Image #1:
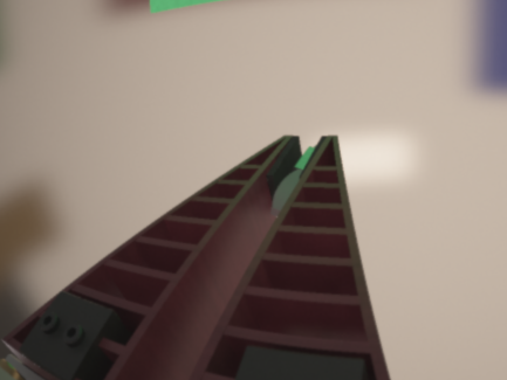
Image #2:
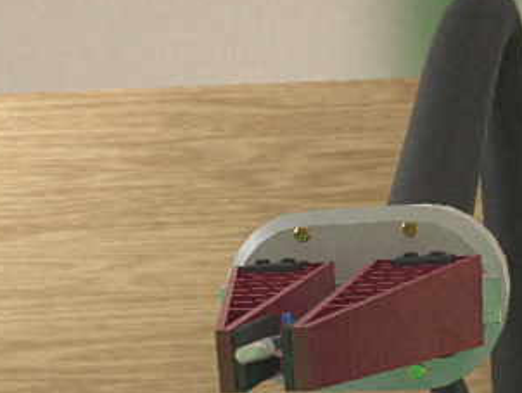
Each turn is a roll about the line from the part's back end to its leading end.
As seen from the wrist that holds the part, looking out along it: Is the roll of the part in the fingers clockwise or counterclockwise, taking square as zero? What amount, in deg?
Clockwise, 19°

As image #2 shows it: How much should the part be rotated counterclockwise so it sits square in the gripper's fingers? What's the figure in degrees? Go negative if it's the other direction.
-19

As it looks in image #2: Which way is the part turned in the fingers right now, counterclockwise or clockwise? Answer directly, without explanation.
Counterclockwise

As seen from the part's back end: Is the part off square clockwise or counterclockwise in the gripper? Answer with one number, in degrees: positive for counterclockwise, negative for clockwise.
-19
